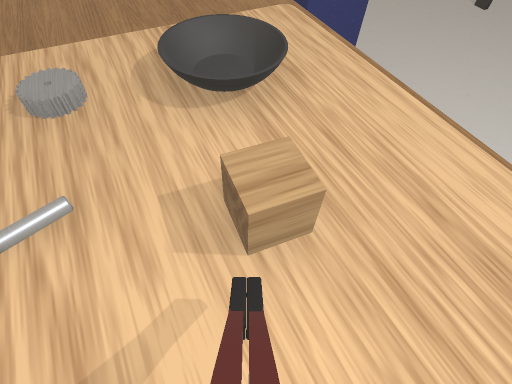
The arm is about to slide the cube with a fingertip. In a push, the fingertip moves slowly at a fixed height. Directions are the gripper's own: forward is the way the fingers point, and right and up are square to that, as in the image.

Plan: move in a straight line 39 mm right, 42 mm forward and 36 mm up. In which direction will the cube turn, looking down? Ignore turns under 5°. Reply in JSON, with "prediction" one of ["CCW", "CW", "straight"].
{"prediction": "CCW"}

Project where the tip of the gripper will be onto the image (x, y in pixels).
(313, 194)

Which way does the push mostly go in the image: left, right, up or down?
up

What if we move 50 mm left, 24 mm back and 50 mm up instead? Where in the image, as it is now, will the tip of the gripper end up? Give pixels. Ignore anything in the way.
(113, 190)

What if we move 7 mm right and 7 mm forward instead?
(259, 276)

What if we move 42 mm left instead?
(158, 282)

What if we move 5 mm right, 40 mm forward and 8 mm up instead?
(256, 238)
